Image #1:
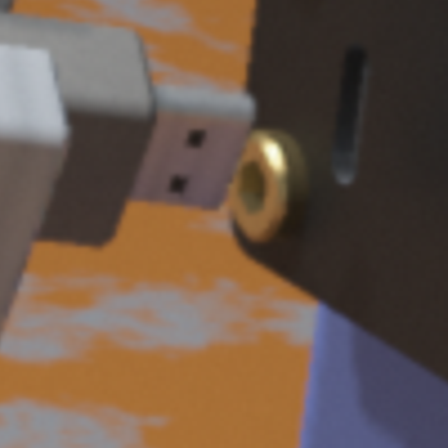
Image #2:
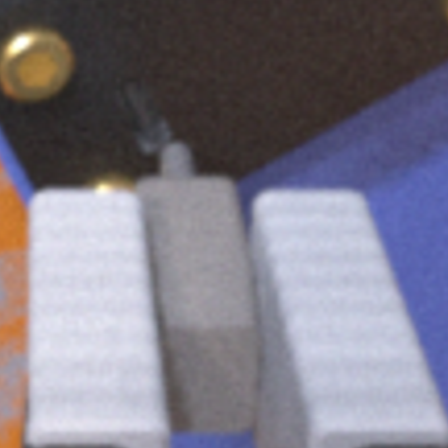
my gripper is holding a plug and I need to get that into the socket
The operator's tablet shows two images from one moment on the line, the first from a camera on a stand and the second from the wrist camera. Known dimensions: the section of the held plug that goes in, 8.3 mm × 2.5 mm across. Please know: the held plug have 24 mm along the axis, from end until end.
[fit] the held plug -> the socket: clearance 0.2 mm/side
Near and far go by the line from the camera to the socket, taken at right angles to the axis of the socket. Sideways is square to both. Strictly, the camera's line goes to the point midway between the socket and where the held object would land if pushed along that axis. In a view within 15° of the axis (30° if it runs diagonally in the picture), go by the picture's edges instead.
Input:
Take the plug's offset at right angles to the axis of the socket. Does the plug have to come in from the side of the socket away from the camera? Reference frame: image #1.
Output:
Yes

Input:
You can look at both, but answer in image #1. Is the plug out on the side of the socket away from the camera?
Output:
Yes

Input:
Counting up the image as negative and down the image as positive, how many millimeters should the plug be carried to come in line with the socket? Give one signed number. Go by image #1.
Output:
-2 mm

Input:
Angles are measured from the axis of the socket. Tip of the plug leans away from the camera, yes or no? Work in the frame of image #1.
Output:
No

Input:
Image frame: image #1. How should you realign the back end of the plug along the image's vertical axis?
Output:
Tilt it down

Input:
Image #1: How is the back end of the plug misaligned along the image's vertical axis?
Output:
Tilted up

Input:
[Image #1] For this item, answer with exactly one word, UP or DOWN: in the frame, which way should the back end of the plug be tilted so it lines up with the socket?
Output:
DOWN
